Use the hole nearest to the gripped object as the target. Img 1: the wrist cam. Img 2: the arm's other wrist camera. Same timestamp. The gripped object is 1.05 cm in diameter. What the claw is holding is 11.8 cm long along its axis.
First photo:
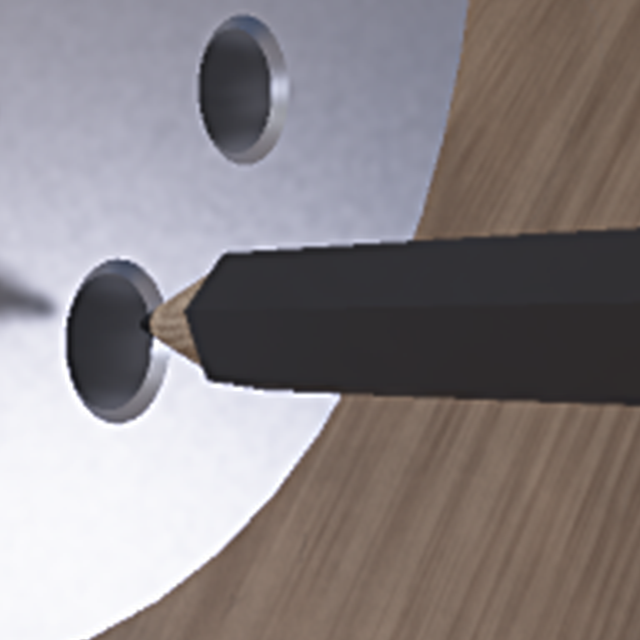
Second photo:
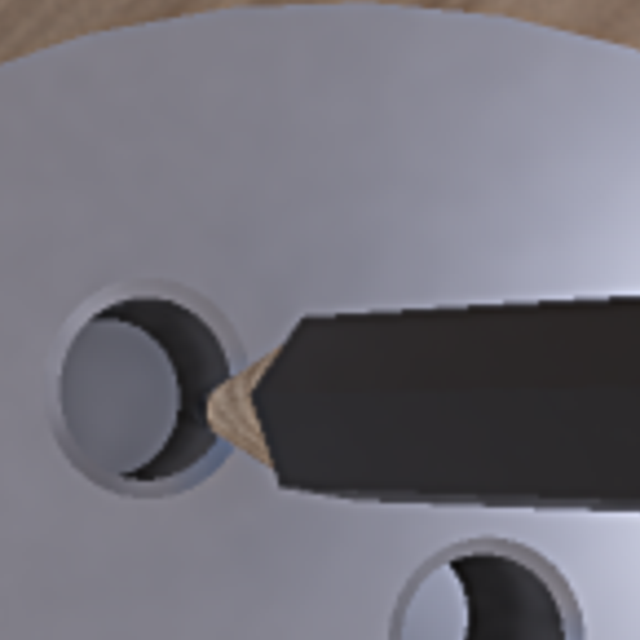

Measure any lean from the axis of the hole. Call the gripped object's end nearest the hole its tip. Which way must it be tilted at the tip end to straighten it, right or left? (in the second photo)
right
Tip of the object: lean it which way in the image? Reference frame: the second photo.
Right
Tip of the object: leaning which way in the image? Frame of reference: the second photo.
Left
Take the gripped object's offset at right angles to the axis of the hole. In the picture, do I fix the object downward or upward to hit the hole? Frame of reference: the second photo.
Fix it upward in the picture.
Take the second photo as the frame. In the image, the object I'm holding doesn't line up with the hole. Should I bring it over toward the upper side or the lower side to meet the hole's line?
upper
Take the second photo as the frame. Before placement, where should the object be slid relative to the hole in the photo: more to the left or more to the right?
It should be slid more to the left.
